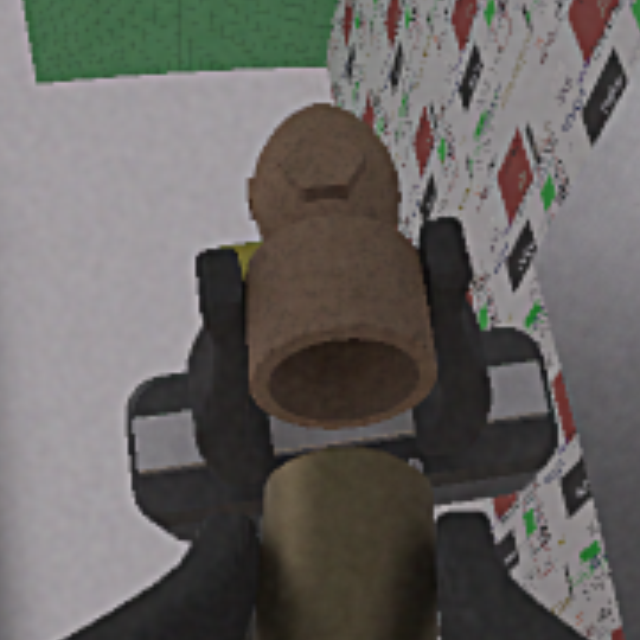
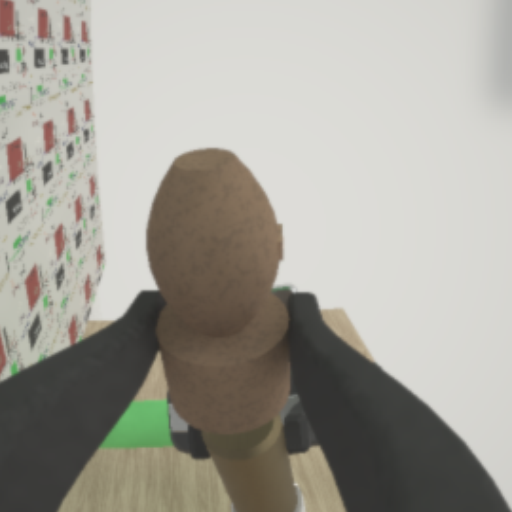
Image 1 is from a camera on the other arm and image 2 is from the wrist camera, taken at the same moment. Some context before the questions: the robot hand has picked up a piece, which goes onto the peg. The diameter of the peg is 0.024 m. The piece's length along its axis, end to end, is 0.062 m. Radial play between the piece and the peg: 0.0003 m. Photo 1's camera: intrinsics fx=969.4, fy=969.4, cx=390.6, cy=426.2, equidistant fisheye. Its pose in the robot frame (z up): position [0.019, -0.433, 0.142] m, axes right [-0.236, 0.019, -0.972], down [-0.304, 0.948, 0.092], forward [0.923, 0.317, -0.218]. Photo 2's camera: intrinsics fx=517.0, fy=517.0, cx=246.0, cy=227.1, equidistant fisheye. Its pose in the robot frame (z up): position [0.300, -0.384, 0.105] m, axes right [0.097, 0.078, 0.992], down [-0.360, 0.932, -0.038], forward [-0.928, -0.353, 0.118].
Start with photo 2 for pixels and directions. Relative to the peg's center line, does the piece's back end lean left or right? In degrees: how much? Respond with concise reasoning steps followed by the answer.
Leading end at (229, 389)
50 mm back along its center line: (209, 212)
If it were straight, that would be at (181, 229)
The difference has a component of 32.2 px right
At about 5.08 px/mm, that's 32.2 / 5.08 = 6.3 mm
Its back end leans asin(6.3 / 50) = 7° that way, so its leading end points left
Answer: Right, 7 deg
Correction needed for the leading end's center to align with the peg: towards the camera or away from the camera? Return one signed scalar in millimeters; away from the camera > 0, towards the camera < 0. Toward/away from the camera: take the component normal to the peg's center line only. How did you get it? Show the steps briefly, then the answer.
Photo 2: leading end at (229, 389), peg at (240, 422)
Photo 1: leading end at (344, 382), peg at (349, 486)
Let g be the gap along the axis, d the offset away from photo 2's camera, and s the offset to the right in photo 2
s ≈ 0.1 mm
In photo 2 it looks 9.0 mm out along the axis: 0.58 g + 0.82 d = 9.0
In photo 1 it looks 16.6 mm out along the axis: 0.84 g + 0.53 d + 0.11 s = 16.6
Solving: g = 23.2 mm, d = -5.4 mm
Answer: 5.4
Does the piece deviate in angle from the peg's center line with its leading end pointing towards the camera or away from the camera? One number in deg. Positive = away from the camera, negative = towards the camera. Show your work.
If it were straight, the piece would be seen about 39° from end-on
It's seen about 44° from end-on
Its back end leans 44 - 39 = 5° away from the camera, so its leading end points towards the camera
Answer: -5
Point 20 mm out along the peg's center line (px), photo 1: (351, 377)
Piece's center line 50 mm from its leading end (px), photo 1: (323, 165)
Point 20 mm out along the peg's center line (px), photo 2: (227, 381)
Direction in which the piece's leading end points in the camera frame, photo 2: [0.06, 0.88, 0.47]
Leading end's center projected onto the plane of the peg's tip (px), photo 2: (245, 436)
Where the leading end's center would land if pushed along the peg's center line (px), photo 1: (340, 505)
